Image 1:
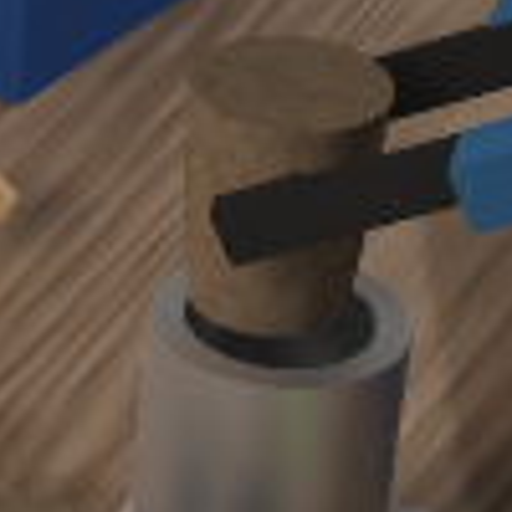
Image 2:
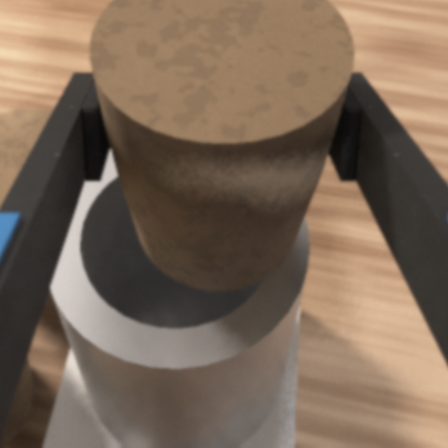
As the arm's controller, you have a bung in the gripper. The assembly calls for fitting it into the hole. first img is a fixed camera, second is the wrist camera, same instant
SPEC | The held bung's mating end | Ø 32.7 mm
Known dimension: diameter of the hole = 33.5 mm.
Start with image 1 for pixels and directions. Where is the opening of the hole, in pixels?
[280, 317]

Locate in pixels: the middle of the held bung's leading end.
[267, 293]

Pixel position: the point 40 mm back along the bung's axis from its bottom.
[290, 91]

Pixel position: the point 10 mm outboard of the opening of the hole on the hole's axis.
[286, 268]

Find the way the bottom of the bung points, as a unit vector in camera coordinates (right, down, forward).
[-0.01, 0.81, 0.58]

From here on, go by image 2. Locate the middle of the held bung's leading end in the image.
[216, 215]

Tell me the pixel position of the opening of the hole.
[177, 233]

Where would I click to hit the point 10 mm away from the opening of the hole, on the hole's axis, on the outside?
[175, 200]

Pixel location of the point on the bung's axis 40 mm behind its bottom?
[220, 49]

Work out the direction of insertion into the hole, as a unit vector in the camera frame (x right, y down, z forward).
[0.01, 0.70, 0.71]

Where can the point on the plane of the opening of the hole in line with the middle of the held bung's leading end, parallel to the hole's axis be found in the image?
[216, 216]

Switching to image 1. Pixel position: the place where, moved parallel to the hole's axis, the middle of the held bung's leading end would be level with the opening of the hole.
[267, 294]

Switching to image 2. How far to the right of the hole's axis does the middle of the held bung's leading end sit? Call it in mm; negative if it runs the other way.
+7

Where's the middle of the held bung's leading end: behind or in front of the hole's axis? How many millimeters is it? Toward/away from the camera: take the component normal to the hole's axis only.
Behind, 3 mm

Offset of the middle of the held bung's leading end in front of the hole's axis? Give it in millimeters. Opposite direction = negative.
-3

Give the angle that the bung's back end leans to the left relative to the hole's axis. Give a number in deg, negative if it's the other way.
0
